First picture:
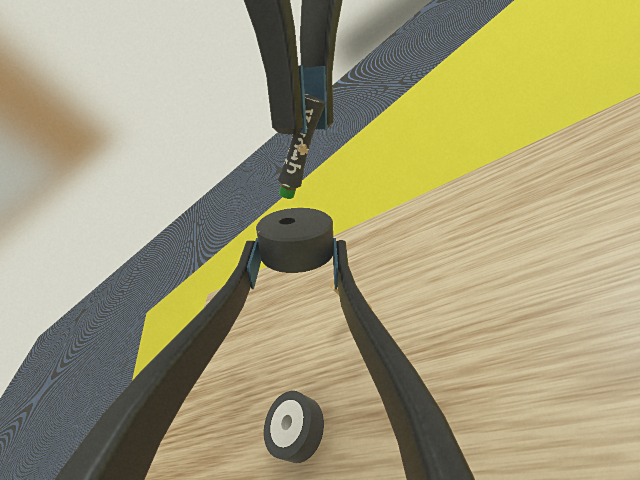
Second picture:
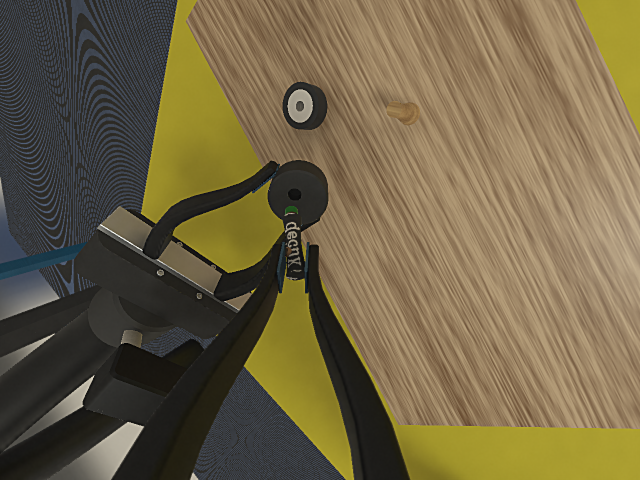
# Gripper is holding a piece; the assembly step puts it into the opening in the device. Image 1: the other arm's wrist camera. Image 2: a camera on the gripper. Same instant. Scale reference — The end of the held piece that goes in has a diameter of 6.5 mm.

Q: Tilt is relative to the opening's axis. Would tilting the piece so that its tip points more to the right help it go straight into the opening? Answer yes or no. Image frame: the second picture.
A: yes
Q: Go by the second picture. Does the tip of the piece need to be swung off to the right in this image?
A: Yes.
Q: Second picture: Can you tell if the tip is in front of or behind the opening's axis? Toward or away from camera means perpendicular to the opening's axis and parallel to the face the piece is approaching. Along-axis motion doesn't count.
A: behind
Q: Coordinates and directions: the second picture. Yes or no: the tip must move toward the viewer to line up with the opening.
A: yes
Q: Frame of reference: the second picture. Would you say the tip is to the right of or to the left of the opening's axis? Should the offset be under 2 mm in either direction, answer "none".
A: none
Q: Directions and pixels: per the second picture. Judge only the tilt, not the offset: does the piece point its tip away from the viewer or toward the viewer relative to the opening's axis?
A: toward
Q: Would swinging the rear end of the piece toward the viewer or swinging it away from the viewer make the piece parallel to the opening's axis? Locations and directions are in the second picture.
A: toward
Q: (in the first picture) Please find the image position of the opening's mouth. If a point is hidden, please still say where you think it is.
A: [287, 220]
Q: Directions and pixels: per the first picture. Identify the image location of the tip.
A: [286, 195]
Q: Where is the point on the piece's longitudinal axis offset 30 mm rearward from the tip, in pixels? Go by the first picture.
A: [306, 122]
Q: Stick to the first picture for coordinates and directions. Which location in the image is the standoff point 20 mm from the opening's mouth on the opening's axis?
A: [282, 176]
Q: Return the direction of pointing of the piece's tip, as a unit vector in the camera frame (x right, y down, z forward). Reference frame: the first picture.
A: [-0.30, 0.78, 0.55]
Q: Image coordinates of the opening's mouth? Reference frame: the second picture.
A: [294, 194]
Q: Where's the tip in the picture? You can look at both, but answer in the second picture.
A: [291, 209]
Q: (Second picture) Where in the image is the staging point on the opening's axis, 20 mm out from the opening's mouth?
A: [291, 213]
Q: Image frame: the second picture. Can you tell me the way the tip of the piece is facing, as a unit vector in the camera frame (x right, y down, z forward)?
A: [-0.13, -0.81, 0.57]
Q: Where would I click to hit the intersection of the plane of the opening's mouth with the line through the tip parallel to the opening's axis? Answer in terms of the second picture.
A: [293, 198]
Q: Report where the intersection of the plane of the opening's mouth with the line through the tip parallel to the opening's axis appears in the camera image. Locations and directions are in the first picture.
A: [289, 222]
